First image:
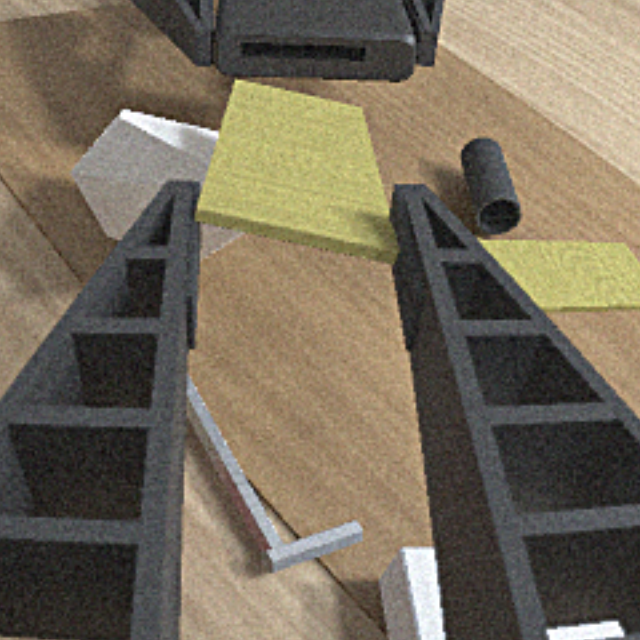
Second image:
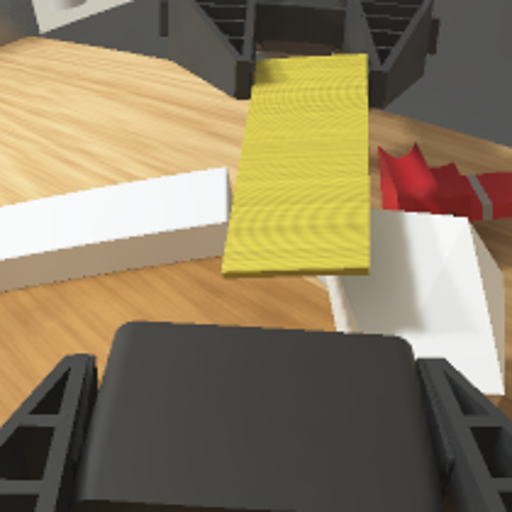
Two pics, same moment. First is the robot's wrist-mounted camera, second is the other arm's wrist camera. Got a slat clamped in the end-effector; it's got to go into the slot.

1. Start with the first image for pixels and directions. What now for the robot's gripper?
Tilt the slat's back end 16° away from the viewer, pivoting on its tip. Twist it 10° anticlockwise, as seen from its back end. Move the slat 0.0025 m to the right and 0.0011 m away from the viewer. Then guide it straight in.
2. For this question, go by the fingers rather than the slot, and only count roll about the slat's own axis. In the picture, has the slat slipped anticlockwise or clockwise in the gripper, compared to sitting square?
clockwise
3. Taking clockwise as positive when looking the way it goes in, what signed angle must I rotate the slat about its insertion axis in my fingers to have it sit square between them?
-11°
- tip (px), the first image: [297, 97]
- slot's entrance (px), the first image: [303, 51]
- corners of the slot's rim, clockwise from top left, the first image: [241, 42], [365, 46], [364, 61], [240, 57]
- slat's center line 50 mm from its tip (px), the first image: [297, 155]
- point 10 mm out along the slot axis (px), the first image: [304, 67]
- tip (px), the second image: [294, 273]
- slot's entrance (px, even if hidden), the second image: [283, 350]
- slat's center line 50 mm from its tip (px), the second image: [305, 141]
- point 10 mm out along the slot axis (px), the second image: [283, 322]
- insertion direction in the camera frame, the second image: [-0.02, 0.65, -0.76]
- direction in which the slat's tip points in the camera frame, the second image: [-0.08, 0.82, -0.56]
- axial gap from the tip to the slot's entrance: 0.0289 m
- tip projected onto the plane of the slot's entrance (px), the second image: [296, 348]
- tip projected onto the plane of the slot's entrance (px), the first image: [294, 49]
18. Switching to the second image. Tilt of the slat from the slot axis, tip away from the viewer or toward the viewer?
away
